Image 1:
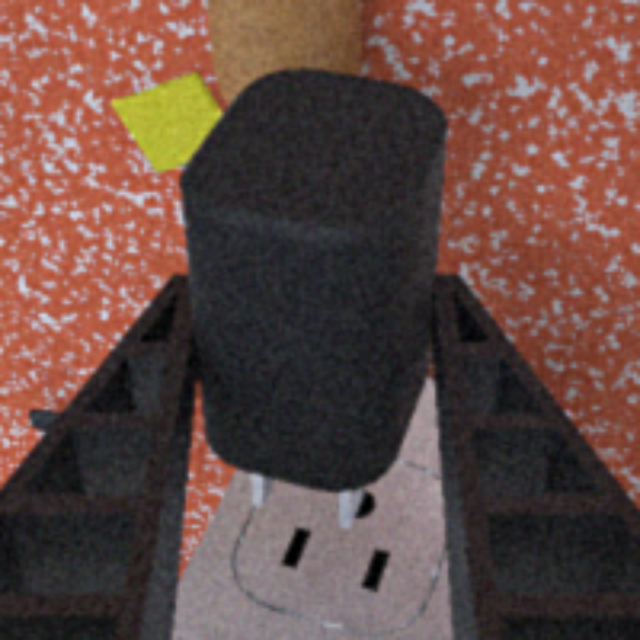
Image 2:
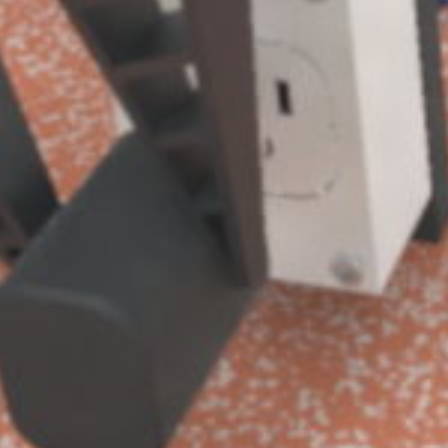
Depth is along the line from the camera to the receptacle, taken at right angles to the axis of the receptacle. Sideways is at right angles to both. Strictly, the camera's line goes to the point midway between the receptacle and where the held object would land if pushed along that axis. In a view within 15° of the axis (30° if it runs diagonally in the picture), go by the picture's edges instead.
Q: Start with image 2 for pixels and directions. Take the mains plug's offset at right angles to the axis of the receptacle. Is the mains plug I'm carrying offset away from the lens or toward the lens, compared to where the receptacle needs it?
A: It's offset toward the lens.
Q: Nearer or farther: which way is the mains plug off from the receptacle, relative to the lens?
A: Nearer
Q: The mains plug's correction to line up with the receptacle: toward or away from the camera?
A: Away
